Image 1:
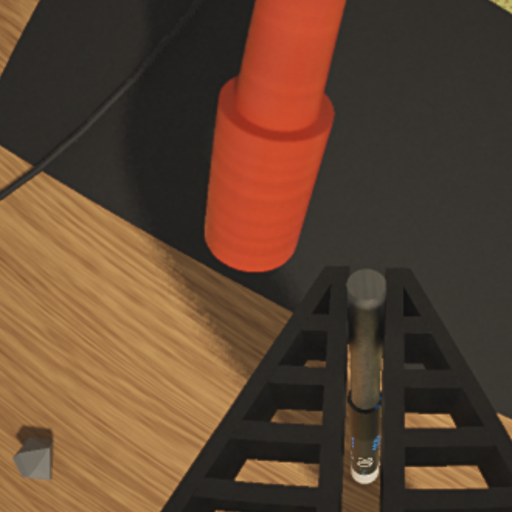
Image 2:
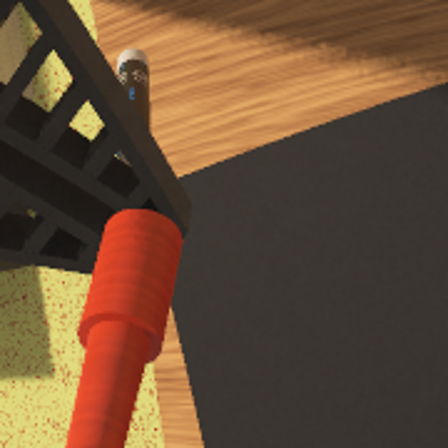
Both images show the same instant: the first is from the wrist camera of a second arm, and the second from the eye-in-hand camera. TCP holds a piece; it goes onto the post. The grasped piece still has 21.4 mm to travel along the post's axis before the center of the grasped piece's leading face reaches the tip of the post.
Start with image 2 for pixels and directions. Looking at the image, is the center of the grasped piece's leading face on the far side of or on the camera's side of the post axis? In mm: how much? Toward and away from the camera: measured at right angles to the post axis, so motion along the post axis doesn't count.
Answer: camera's side, 17.6 mm
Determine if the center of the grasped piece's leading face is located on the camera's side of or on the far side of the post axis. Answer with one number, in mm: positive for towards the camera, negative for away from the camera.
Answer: 17.6
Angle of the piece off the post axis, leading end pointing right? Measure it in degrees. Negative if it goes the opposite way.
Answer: 9
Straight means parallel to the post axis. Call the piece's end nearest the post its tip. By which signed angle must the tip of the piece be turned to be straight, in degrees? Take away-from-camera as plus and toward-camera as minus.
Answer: +13°
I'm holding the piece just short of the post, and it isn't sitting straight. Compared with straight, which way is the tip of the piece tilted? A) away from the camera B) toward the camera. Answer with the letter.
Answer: B
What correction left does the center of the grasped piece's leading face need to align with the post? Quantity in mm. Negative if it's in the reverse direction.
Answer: 2.1
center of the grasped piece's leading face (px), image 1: [250, 235]
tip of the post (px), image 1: [366, 284]
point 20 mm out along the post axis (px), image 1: [366, 201]
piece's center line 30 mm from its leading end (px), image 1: [290, 45]
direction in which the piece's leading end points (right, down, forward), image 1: [-0.26, 0.64, 0.72]
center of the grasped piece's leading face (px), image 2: [143, 235]
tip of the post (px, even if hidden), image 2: [131, 253]
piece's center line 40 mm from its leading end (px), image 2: [96, 438]
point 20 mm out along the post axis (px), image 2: [130, 315]
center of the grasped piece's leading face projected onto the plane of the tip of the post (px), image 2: [143, 174]
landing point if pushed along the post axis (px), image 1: [270, 321]
